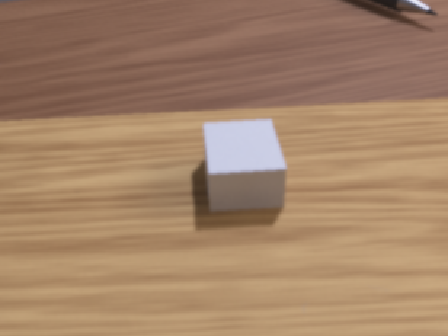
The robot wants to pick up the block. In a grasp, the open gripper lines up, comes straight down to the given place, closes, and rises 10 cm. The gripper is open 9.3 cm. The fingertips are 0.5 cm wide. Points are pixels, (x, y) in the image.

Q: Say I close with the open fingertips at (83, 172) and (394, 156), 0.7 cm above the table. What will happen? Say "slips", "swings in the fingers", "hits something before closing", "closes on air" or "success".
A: success
